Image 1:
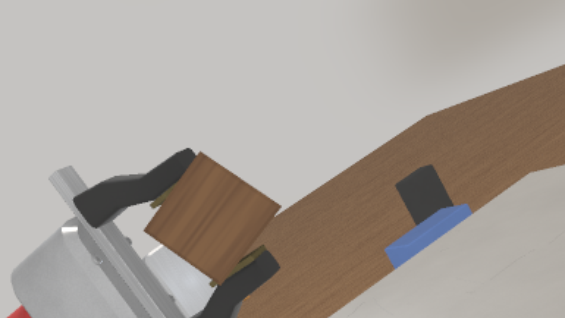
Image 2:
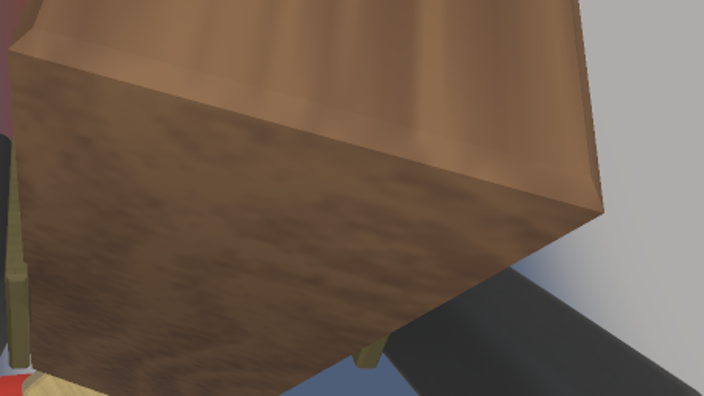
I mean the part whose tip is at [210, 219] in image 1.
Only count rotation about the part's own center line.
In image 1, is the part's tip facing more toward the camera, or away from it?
toward
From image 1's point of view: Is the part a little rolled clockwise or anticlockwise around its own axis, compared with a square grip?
anticlockwise
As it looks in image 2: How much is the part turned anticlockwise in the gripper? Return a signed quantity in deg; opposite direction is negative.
-17.7
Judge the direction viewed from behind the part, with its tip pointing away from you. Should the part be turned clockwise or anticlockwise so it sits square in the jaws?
anticlockwise
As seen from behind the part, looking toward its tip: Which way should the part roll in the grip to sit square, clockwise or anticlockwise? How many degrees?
17.7° anticlockwise
